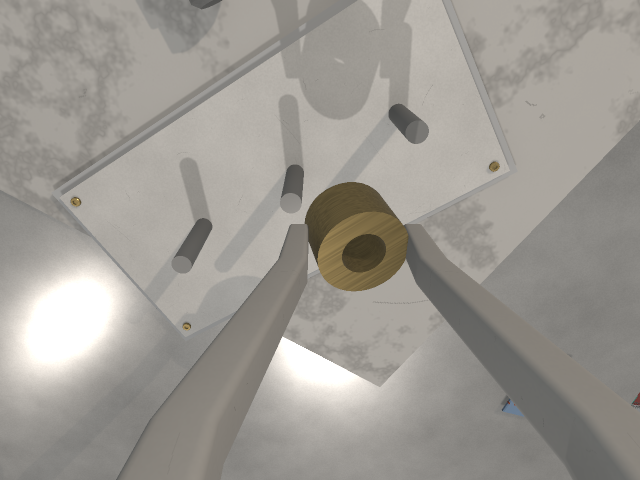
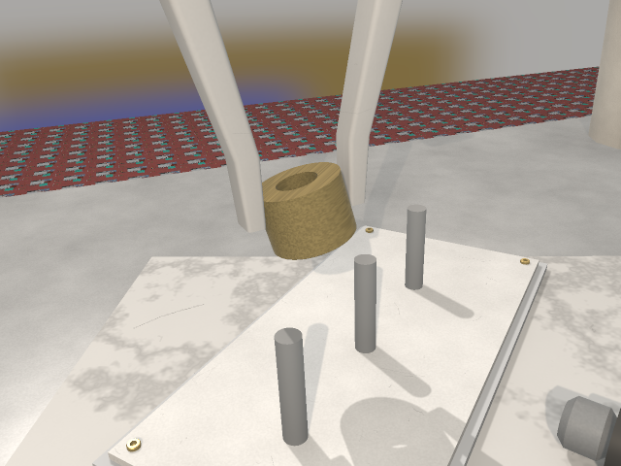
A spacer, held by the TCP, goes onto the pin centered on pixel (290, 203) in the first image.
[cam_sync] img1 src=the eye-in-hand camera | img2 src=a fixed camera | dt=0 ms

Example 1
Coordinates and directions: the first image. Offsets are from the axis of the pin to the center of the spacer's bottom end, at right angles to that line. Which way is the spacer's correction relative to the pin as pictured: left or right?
Left

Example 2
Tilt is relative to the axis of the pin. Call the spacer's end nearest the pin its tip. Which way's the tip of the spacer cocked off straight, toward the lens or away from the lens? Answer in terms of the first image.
Toward

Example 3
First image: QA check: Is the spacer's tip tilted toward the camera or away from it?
The tip is tilted 7° toward the camera.

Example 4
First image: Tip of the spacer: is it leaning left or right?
Left.

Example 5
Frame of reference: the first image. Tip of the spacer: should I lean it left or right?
Right.

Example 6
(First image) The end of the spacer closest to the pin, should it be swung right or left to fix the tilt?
It should be swung right.

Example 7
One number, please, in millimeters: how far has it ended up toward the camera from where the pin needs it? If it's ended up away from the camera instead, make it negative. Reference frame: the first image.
-1.3 mm

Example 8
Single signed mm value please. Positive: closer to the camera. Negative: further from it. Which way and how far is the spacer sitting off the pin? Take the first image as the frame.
-1.3
